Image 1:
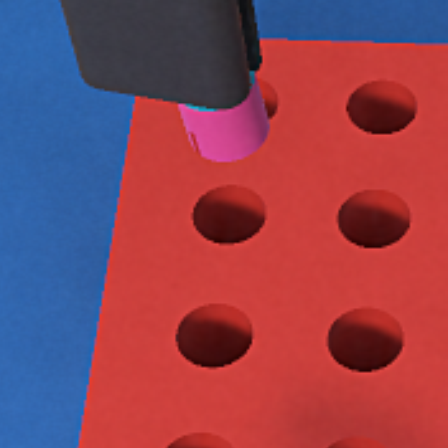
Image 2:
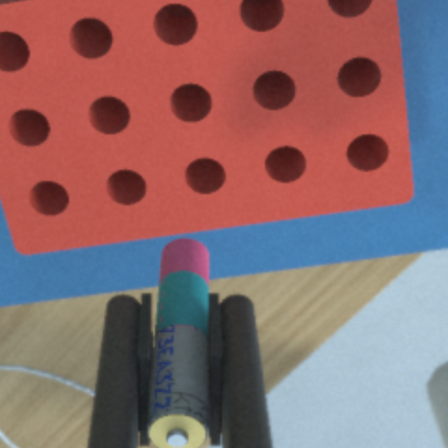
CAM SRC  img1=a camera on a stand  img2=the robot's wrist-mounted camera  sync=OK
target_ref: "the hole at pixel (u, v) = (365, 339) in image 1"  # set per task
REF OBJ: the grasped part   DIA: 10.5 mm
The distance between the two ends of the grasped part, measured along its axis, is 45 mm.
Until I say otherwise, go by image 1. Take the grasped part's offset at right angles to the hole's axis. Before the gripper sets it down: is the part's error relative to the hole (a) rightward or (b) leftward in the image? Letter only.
b
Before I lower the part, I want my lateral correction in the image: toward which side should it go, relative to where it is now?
The right.
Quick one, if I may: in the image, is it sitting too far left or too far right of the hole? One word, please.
left
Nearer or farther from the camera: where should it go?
nearer
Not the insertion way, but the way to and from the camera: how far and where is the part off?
5.5 mm too far from the camera
